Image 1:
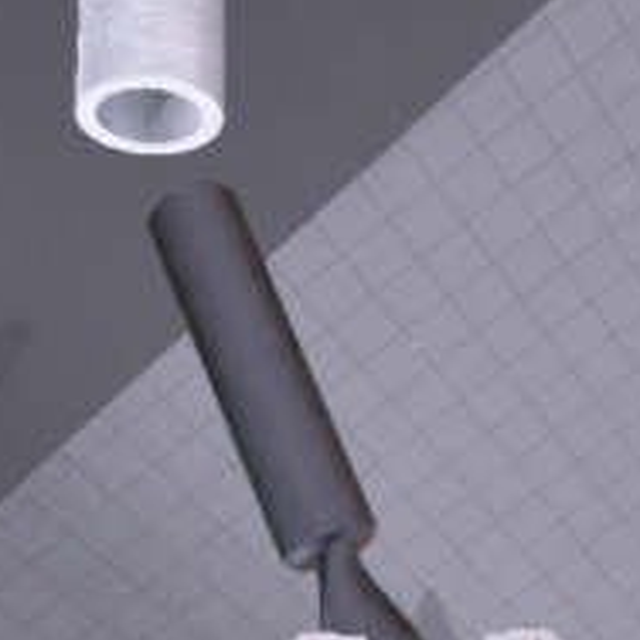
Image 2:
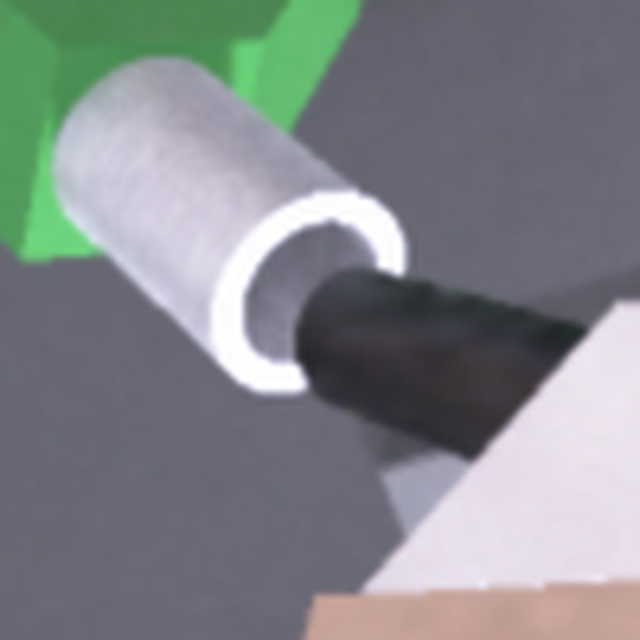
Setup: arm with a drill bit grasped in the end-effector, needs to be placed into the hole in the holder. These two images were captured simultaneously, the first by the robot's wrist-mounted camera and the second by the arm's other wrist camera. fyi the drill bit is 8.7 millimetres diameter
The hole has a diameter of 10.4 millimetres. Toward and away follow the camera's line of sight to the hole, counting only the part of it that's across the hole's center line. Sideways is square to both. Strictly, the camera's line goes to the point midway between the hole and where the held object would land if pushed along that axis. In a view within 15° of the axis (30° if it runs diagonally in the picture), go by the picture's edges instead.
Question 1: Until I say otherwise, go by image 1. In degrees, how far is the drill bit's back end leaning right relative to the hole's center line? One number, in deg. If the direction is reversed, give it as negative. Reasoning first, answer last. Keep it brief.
Leading end at [189, 204]
30 mm back along its center line: [310, 496]
If it were straight, that would be at [184, 523]
The difference has a component of 124.0 px right
At about 11.79 px/mm, that's 124.0 / 11.79 = 10.5 mm
Its back end leans asin(10.5 / 30) = 20° that way, so its leading end points left
Answer: +20
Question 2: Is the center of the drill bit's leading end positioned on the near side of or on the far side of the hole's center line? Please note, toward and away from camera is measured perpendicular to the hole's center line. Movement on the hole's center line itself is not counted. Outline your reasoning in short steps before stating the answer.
Image 1: leading end at [189, 204], hole at [149, 117]
Image 2: leading end at [354, 335], hole at [311, 293]
Let g be the gap along the axis, d the offset away from image 1's camera, and s the offset to the right in image 1
s ≈ 3.8 mm
In image 1 it looks 7.6 mm out along the axis: 0.86 g + 0.51 d - 0.01 s = 7.6
In image 2 it looks 0.2 mm across the axis (down is positive): -0.79 d - 0.61 s = 0.2
Solving: g = 10.8 mm, d = -3.2 mm
Answer: Near side
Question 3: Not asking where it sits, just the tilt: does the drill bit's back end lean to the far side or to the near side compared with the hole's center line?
Near side
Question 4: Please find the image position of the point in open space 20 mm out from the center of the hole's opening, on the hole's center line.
[145, 309]
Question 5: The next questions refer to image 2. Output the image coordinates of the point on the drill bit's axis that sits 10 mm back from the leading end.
[429, 361]
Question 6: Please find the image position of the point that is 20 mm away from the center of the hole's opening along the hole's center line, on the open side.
[485, 443]
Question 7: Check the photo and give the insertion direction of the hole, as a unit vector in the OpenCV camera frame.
[-0.62, -0.34, 0.71]
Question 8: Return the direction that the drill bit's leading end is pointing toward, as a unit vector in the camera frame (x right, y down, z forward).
[-0.54, -0.01, 0.84]
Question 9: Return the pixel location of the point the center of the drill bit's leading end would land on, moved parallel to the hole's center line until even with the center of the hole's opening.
[263, 257]
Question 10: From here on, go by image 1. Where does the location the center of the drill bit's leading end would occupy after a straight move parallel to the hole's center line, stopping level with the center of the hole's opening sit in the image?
[190, 101]
